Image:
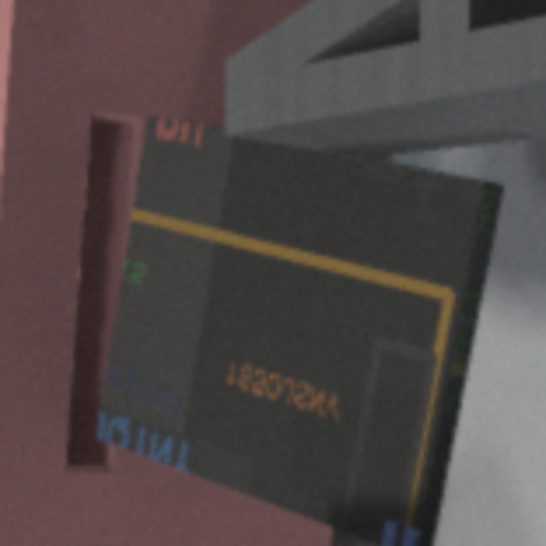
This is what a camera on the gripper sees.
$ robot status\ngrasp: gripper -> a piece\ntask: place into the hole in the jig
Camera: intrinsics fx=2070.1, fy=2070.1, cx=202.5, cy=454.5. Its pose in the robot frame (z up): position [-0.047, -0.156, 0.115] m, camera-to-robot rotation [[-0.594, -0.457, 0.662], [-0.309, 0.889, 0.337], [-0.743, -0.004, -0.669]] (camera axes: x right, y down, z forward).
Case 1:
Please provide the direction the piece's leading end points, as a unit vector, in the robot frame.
[0.97, 0.22, 0.03]
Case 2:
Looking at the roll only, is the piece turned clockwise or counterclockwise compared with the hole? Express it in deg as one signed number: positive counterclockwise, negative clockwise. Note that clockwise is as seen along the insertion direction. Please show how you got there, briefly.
Across its leading end, its midline runs from (104, 437) to (157, 115)
Matched to the hole, that would run from (104, 437) to (157, 115)
So it's rolled about 0°
Final answer: 0
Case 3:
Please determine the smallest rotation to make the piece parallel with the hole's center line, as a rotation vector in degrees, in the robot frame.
[-1, 2, 8]
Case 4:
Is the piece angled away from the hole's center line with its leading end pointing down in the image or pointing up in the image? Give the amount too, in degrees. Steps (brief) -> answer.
Leading end at (130, 278)
30 mm back along its center line: (435, 366)
If it were straight, that would be at (435, 303)
The difference has a component of 63.0 px down in the image
At about 15.89 px/mm, that's 63.0 / 15.89 = 4.0 mm
Its tail end leans asin(4.0 / 30) = 8° that way, so its leading end points up in the image
Final answer: up, 8 degrees
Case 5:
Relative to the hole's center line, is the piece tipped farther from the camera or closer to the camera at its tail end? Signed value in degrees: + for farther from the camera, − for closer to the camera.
2
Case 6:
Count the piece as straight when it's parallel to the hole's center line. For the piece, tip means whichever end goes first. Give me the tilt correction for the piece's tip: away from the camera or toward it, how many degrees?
Away from the camera, 2°
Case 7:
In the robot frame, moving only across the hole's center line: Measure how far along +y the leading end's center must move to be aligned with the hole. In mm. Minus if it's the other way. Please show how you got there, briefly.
Move down in the image ≈ 1.3 mm, along [-0.35, 0.94, 0.01]
Move farther from the camera ≈ -0.1 mm, along [0.00, 0.01, -1.00]
y: 1.3 × 0.94 + -0.1 × 0.01 = 1.2 mm
Final answer: 1.2
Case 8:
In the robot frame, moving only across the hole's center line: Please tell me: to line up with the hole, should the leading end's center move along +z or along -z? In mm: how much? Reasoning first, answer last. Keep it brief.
Move down in the image ≈ 1.3 mm, along [-0.35, 0.94, 0.01]
Move farther from the camera ≈ -0.1 mm, along [0.00, 0.01, -1.00]
z: 1.3 × 0.01 + -0.1 × -1.0 = 0.1 mm
Final answer: +z, 0.1 mm
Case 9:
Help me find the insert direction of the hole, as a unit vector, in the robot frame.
[0.94, 0.35, 0.00]
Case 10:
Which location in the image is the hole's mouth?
(103, 293)
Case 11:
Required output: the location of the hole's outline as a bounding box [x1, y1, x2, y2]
[69, 115, 137, 466]
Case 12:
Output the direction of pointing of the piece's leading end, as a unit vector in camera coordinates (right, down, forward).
[-0.67, -0.25, 0.70]
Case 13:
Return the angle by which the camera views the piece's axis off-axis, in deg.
42 degrees
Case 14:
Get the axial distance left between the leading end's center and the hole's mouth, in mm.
2.9 mm
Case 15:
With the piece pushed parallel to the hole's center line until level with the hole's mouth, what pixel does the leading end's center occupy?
(105, 276)
